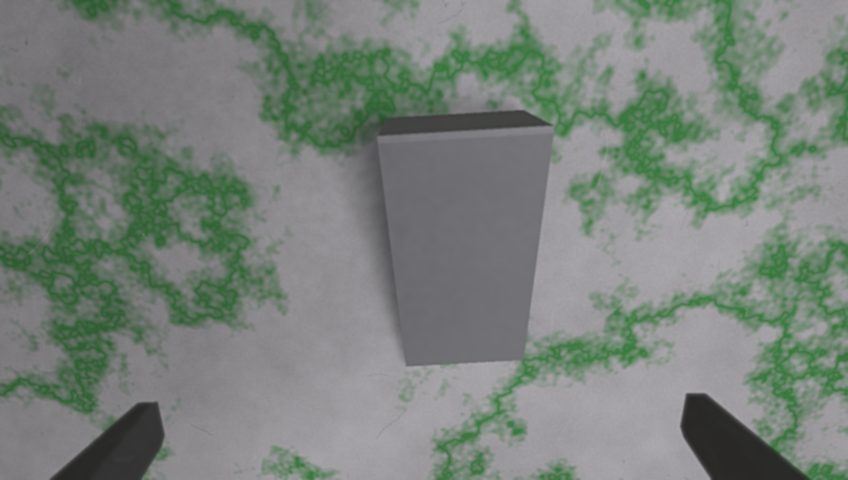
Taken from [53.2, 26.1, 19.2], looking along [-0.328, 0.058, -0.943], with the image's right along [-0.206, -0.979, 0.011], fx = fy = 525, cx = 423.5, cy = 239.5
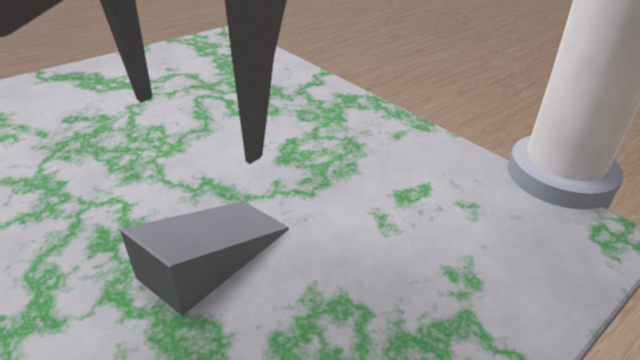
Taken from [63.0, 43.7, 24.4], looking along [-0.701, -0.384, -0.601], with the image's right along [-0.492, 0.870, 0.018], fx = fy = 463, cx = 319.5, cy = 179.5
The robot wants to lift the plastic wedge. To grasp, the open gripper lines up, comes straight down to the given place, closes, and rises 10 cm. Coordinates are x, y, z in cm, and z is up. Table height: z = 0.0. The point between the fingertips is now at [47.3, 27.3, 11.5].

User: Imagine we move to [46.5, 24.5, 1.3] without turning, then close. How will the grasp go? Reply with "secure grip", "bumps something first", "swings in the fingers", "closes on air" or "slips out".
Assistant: secure grip
